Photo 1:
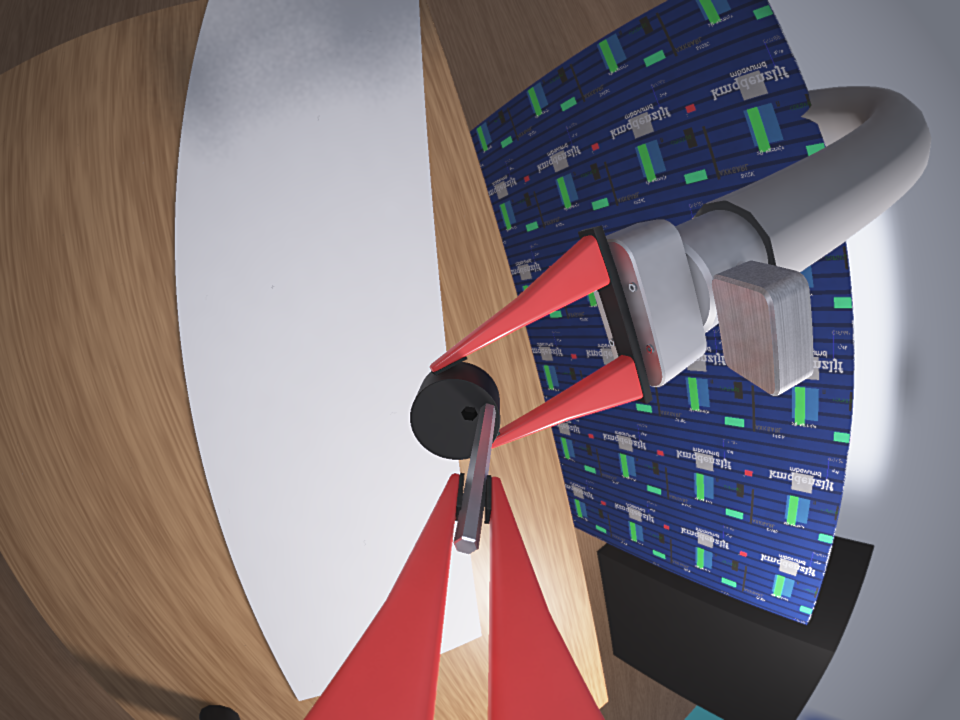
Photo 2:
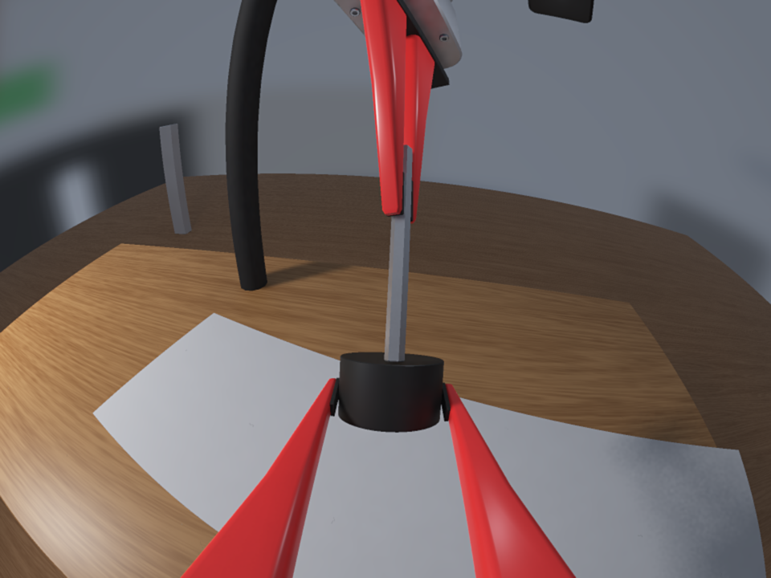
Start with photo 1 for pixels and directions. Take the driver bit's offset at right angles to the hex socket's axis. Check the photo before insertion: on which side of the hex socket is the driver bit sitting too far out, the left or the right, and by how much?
The right, 7.6 mm

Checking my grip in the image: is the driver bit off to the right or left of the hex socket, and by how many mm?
Right, 7.6 mm

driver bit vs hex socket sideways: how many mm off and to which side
7.6 mm, right

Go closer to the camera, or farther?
Farther.

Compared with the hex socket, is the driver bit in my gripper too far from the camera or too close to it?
It's too close to the camera.

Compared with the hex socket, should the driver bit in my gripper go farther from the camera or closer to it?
It should go farther from the camera.

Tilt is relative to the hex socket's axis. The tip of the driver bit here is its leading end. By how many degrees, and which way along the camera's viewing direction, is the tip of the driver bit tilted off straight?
2° toward the camera

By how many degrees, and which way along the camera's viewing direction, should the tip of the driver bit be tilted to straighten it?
2° away from the camera

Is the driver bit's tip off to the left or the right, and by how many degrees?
The right, 3°

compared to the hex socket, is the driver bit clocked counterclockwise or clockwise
clockwise

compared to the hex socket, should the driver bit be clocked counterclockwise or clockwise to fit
counterclockwise

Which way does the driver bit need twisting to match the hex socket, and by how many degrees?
Counterclockwise, 8°
